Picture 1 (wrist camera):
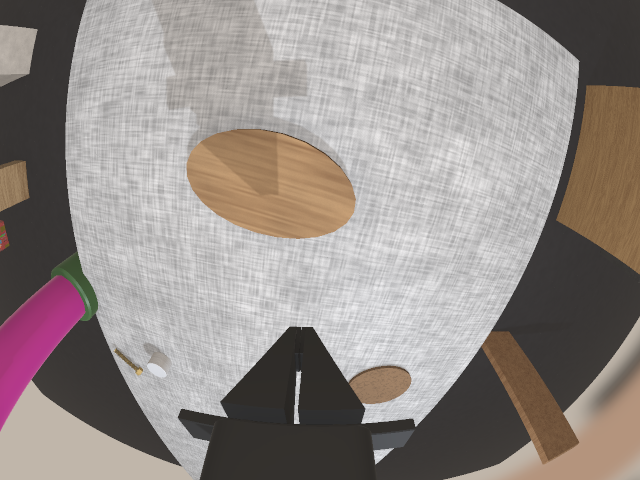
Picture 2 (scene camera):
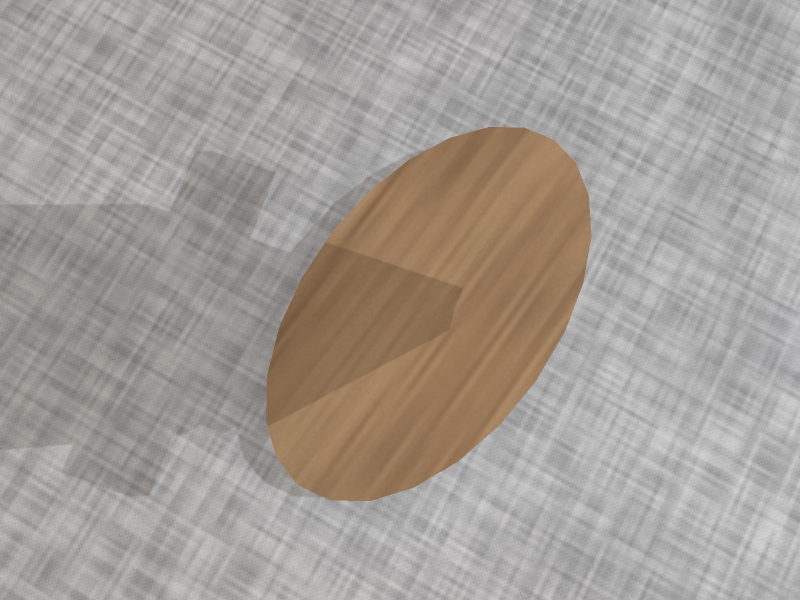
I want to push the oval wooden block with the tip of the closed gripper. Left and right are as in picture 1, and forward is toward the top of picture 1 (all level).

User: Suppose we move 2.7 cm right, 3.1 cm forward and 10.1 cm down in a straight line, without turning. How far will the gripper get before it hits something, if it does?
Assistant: About 9.0 cm
